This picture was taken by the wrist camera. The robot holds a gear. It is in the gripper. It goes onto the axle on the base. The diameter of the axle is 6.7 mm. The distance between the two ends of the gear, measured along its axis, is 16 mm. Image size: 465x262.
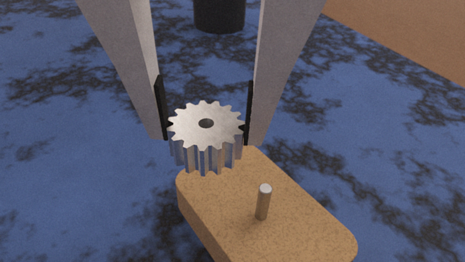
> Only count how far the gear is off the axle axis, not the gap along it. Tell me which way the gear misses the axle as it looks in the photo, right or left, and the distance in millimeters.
Left, 30.3 millimeters
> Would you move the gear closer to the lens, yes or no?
Yes
